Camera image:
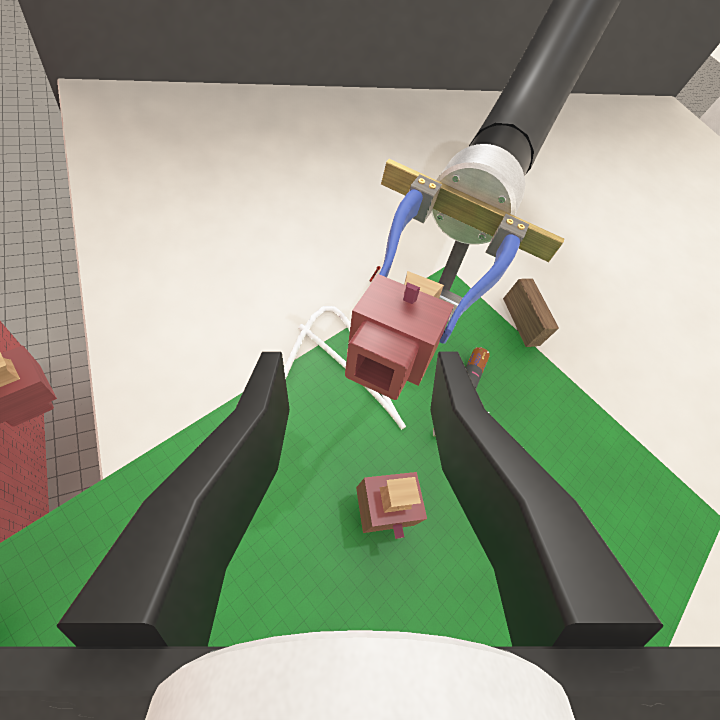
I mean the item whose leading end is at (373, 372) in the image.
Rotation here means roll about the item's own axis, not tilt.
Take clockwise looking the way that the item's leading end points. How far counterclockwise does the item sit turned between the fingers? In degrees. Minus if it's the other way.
-5

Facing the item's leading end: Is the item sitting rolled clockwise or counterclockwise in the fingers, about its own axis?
counterclockwise

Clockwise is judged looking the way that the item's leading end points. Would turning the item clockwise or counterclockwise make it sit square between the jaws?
counterclockwise

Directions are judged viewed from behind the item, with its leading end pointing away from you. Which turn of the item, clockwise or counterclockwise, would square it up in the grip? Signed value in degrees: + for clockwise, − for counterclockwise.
-5
